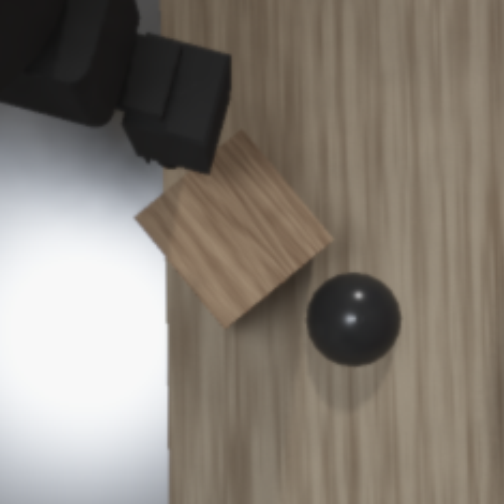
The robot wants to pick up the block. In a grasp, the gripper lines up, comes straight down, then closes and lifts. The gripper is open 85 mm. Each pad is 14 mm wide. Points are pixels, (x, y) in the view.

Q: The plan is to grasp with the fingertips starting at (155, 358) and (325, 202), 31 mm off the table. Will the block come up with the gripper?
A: Yes
